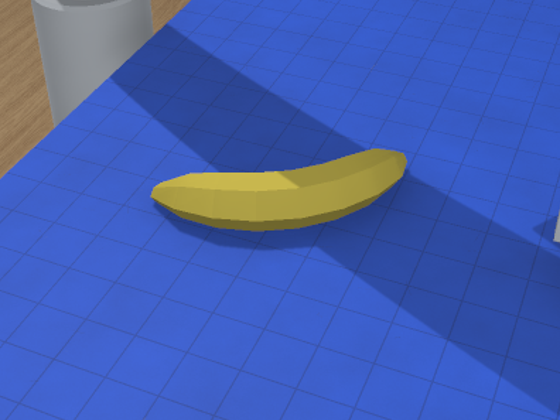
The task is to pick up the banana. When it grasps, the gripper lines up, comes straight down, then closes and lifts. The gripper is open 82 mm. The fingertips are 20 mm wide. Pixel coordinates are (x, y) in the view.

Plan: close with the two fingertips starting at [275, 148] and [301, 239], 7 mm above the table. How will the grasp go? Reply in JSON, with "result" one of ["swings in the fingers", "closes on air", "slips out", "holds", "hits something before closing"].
{"result": "holds"}
